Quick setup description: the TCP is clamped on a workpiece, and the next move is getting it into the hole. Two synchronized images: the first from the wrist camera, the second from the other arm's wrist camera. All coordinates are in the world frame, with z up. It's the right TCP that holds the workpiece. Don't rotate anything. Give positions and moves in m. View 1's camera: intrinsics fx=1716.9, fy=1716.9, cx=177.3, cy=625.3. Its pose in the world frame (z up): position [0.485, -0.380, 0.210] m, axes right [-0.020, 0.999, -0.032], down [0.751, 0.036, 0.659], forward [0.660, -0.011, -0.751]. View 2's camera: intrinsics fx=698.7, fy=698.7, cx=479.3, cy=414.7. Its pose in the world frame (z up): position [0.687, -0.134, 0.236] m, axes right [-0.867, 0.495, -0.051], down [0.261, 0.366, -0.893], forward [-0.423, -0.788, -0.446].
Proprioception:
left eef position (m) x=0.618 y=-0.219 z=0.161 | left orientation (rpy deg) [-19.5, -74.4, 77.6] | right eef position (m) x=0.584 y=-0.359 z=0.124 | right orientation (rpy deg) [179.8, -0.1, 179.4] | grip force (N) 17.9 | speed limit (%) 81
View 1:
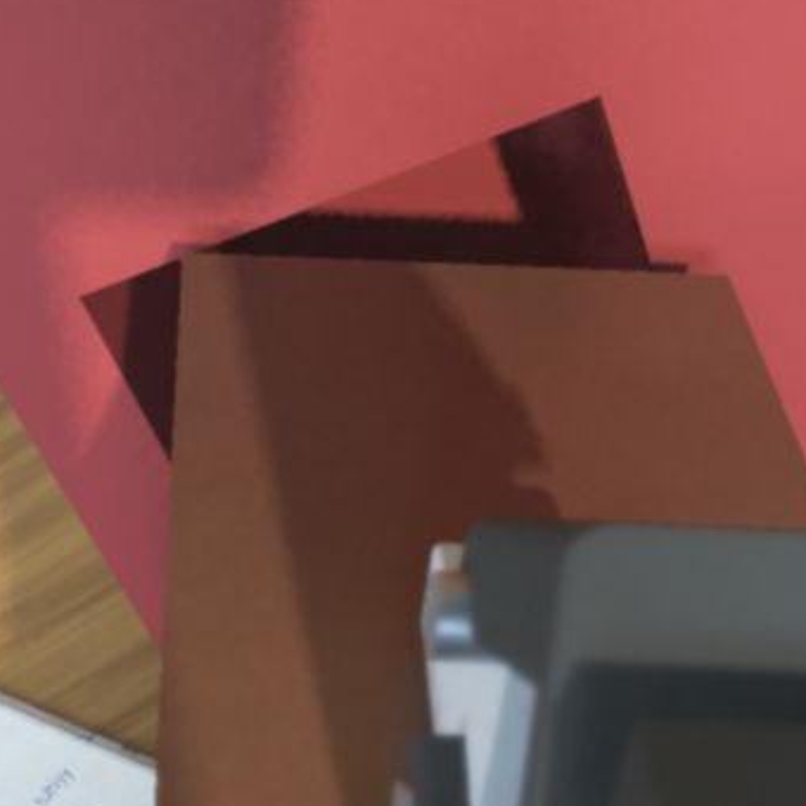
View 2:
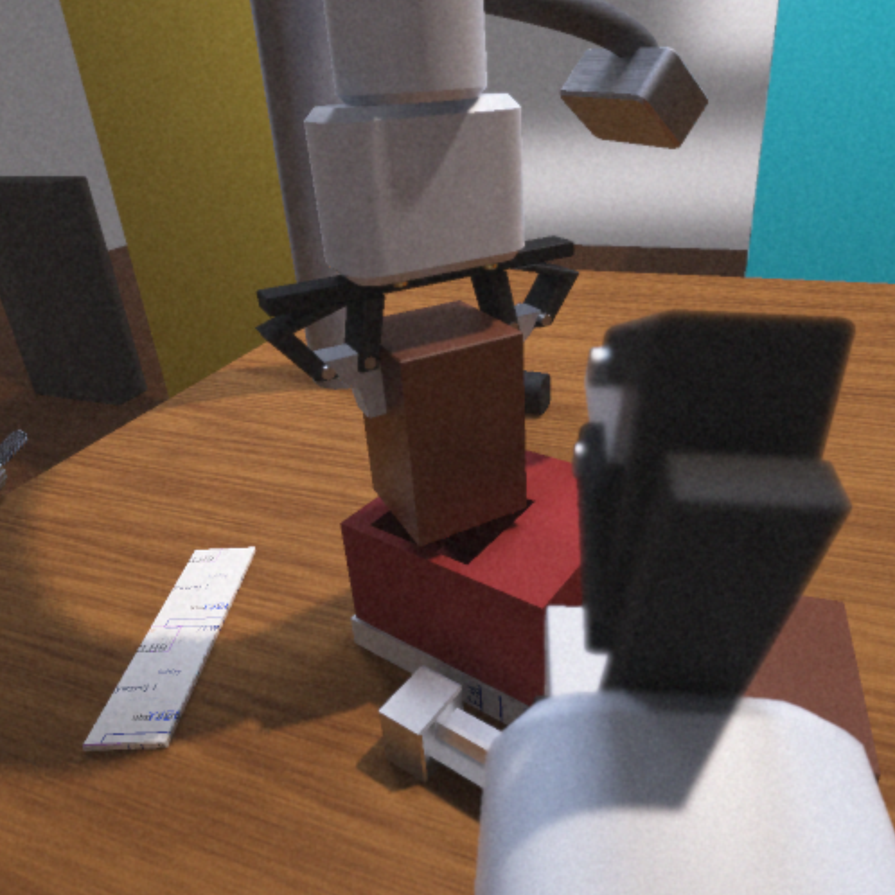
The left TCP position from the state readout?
x=0.618 y=-0.219 z=0.161
